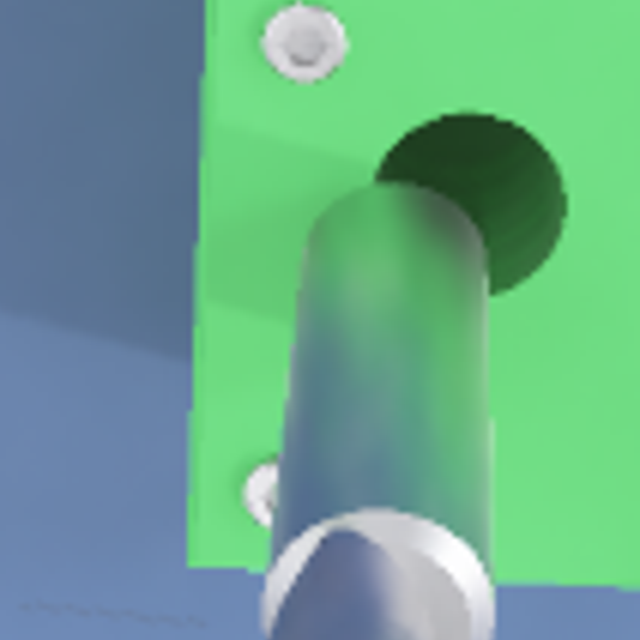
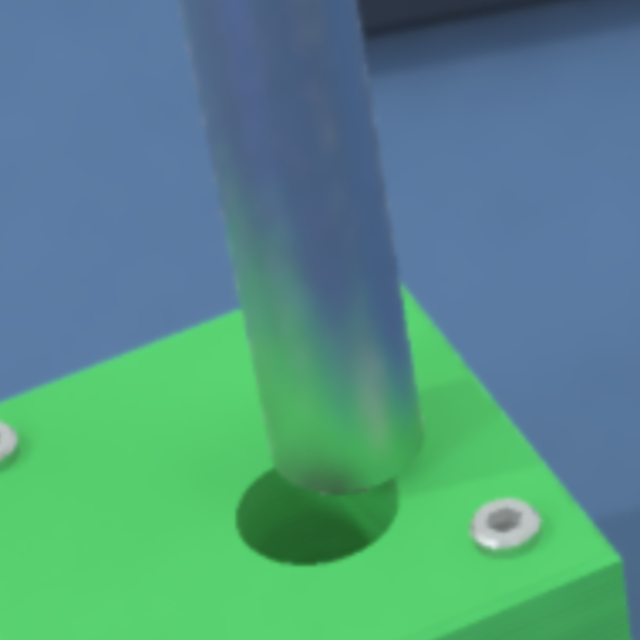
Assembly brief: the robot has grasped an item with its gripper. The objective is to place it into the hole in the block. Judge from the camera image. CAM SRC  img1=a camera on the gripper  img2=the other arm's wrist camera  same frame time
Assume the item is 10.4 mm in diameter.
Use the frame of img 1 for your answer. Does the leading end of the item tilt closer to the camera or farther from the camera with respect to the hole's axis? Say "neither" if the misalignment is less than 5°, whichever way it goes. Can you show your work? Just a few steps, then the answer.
Leading end at (394, 263)
30 mm back along its center line: (383, 498)
If it were straight, that would be at (397, 483)
The difference has a component of 13.7 px farther from the camera
At about 19.02 px/mm, that's 13.7 / 19.02 = 0.7 mm
Its tail end leans asin(0.7 / 30) = 1° that way, so its leading end points closer to the camera
Final answer: neither
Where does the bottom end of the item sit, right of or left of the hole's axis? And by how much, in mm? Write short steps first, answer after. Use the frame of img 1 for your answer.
Leading end at (394, 263), hole at (467, 206)
Gap along the axis ≈ 0.3 mm
Pushed straight in, it lands at (394, 261)
Its miss has a component of 75.8 px left
Scale that way ≈ 17.91 px/mm
Offset = 75.8 / 17.91 = 4.2 mm
Final answer: Left, 4.2 mm
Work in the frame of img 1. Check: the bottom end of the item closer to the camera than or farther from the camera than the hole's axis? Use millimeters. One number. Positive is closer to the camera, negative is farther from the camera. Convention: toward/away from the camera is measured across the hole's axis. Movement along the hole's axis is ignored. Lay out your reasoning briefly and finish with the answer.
Img 1: leading end at (394, 263), hole at (467, 206)
Img 2: leading end at (349, 454), hole at (317, 508)
Let g be the gap along the axis, d the offset away from img 1's camera, and s the offset to the right in img 1
s ≈ -4.2 mm
In img 1 it looks 2.8 mm out along the axis: 0.34 g + 0.94 d + 0.03 s = 2.8
In img 2 it looks 3.1 mm out along the axis: 0.75 g + 0.62 d - 0.24 s = 3.1
Solving: g = 0.3 mm, d = 3.0 mm
Final answer: -3.0
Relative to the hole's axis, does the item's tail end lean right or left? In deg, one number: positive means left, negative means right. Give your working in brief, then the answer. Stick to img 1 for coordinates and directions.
Leading end at (394, 263)
30 mm back along its center line: (383, 498)
If it were straight, that would be at (397, 483)
The difference has a component of 14.3 px left
At about 20.85 px/mm, that's 14.3 / 20.85 = 0.7 mm
Its tail end leans asin(0.7 / 30) = 1° that way, so its leading end points right
Final answer: +1
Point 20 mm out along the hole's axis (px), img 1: (477, 341)
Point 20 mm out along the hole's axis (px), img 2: (267, 269)
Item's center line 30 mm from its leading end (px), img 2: (280, 73)
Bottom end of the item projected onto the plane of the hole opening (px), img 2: (350, 457)
